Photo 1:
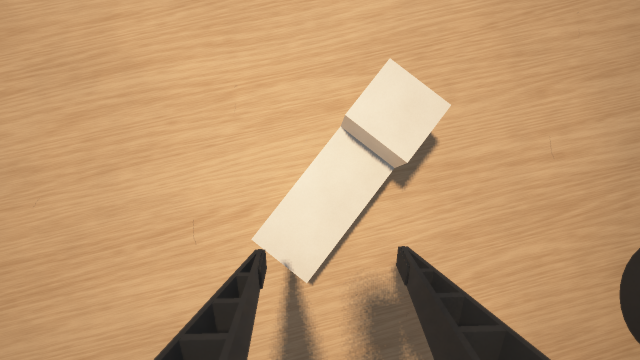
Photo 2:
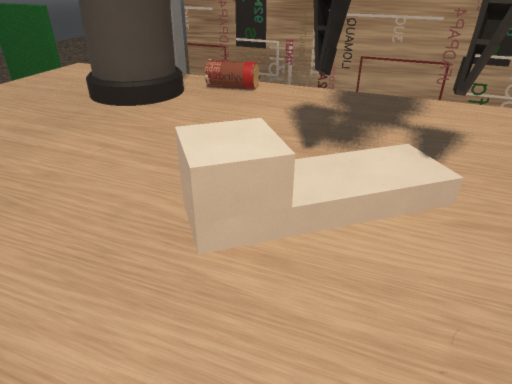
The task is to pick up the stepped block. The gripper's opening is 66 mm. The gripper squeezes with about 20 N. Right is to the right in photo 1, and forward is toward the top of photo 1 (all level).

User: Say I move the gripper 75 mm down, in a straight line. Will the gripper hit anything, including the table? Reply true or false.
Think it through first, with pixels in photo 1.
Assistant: Path of the gripper's tip: (332, 257) to (325, 238)
Height above the table: 56 mm to -18 mm
After 39 mm, a finger hits the stepped block at (271, 254).
Answer: true

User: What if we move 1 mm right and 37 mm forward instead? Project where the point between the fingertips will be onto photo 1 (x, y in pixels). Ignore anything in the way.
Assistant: (332, 184)

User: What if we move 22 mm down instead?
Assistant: (329, 250)

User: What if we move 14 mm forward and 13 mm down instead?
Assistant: (330, 227)

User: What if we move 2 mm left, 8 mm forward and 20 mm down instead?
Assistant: (325, 236)

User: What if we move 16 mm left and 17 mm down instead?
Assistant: (301, 251)
